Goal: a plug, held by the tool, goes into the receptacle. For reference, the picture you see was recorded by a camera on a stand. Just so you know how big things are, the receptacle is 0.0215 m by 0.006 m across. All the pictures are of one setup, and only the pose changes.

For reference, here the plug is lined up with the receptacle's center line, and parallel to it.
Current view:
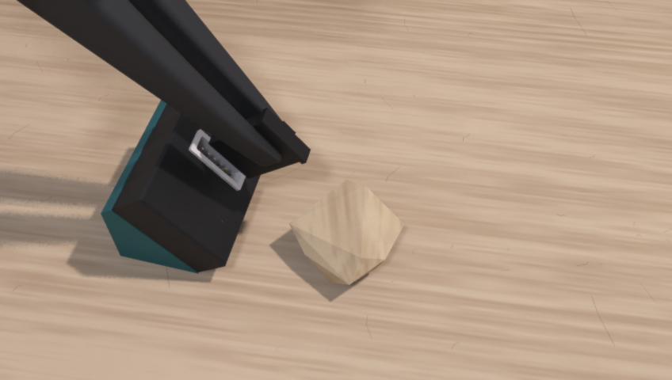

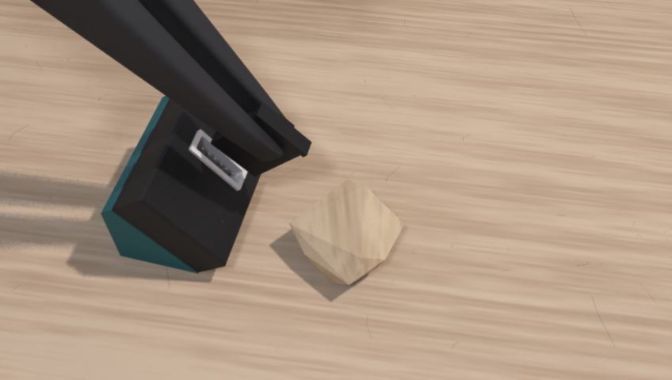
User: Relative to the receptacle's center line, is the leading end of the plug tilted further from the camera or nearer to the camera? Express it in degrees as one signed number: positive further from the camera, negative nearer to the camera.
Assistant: 4

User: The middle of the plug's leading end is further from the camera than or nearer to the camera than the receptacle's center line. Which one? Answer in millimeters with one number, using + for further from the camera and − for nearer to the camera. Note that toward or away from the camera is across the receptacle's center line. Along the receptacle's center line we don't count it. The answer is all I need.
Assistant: 0.1

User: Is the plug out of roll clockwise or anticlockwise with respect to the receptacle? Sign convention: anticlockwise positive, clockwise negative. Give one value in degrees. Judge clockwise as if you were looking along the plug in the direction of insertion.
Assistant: 0

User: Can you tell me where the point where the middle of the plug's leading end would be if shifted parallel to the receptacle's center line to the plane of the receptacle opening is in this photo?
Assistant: (220, 160)

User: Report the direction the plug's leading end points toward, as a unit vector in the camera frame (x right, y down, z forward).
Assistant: [-0.68, 0.27, 0.68]

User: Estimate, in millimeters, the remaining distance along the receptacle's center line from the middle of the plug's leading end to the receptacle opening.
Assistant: 7.9 mm

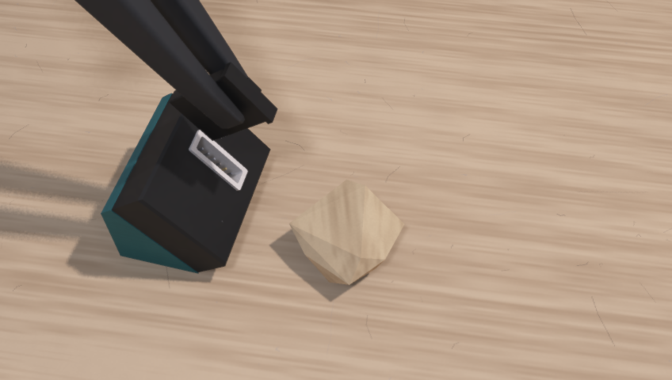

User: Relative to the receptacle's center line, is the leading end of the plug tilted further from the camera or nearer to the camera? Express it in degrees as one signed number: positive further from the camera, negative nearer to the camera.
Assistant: -1

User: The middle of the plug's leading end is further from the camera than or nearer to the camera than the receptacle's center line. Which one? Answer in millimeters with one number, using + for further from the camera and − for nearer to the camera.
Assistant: -12.7

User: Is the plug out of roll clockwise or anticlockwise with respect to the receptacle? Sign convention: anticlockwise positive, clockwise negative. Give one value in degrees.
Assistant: 1

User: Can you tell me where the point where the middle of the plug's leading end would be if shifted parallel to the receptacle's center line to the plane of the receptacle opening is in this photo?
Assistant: (175, 124)

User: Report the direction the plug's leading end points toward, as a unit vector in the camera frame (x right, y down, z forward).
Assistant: [-0.77, 0.20, 0.60]

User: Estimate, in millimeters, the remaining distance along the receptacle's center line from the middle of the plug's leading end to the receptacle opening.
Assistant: 9.6 mm

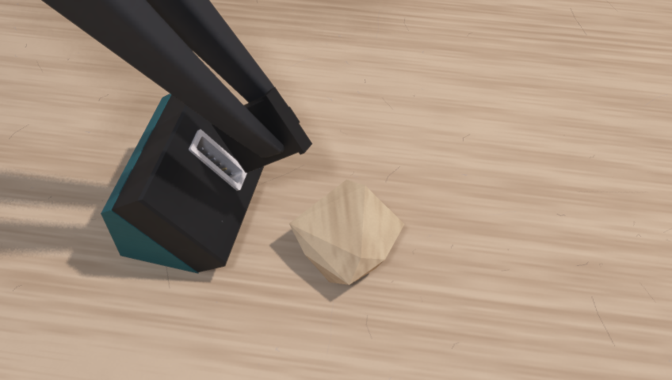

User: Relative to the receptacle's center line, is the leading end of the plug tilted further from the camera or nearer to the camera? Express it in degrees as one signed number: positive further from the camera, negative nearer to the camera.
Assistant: -1

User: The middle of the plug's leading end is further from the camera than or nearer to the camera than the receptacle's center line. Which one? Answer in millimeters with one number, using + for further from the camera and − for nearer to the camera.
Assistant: -3.4

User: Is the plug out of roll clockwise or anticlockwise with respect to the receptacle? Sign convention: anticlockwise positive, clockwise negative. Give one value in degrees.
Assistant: -19

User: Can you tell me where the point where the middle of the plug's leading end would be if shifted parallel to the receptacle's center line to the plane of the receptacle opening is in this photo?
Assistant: (210, 153)

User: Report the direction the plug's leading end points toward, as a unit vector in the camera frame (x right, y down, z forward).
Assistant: [-0.75, 0.25, 0.61]

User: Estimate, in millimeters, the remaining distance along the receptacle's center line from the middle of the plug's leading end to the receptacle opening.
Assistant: 11.7 mm

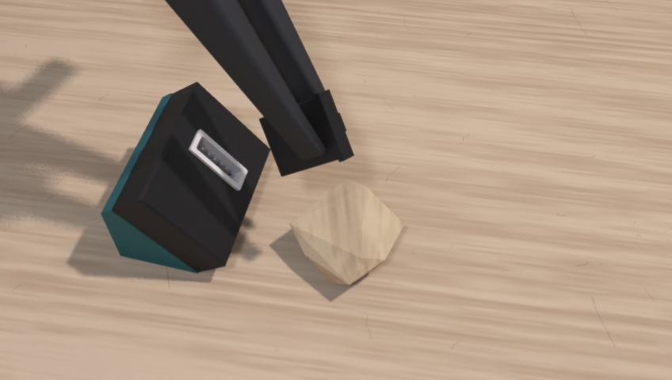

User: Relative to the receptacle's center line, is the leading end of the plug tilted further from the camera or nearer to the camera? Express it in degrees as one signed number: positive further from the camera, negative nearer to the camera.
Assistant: 1

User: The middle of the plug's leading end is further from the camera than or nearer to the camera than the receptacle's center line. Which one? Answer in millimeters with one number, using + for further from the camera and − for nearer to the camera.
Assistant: 0.8

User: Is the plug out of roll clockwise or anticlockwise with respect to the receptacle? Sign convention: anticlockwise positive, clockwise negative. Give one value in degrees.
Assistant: -35

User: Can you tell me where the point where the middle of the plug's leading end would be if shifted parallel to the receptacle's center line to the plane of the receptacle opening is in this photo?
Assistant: (223, 164)

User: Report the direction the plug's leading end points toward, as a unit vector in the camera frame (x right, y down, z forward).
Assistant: [-0.75, 0.20, 0.63]

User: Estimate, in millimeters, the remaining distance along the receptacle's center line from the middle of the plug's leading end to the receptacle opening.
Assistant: 26.3 mm

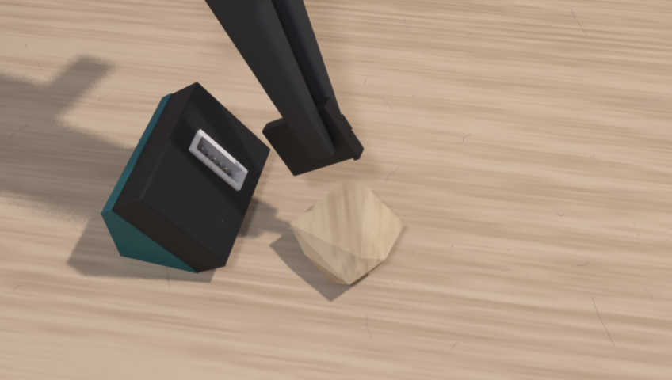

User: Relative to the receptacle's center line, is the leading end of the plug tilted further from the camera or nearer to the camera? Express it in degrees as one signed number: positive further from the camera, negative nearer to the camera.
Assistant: -5

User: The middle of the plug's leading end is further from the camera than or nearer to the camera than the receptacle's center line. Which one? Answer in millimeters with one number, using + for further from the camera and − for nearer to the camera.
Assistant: 8.7

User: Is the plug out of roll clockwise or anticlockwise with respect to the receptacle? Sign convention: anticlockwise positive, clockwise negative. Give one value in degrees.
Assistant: -11

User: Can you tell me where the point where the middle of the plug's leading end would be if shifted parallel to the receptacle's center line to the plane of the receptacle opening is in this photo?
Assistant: (240, 164)

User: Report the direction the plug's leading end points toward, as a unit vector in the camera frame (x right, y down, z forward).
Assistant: [-0.80, 0.23, 0.55]

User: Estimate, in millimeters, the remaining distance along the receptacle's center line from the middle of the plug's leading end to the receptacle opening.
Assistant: 21.1 mm
